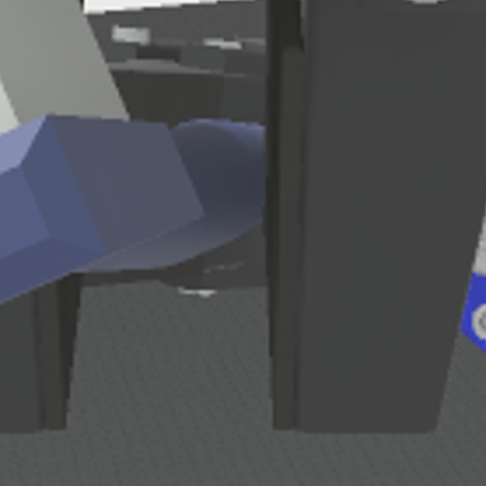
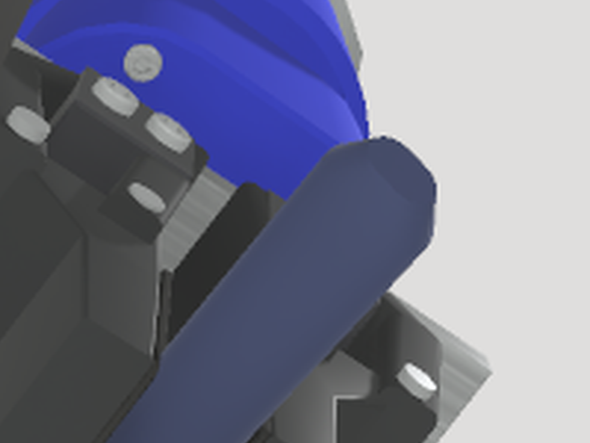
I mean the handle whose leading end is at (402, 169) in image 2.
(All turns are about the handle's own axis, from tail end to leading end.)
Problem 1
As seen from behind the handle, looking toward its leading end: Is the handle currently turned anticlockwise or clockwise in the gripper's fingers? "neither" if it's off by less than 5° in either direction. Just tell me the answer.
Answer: anticlockwise

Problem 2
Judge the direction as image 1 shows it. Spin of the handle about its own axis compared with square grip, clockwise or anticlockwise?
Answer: anticlockwise
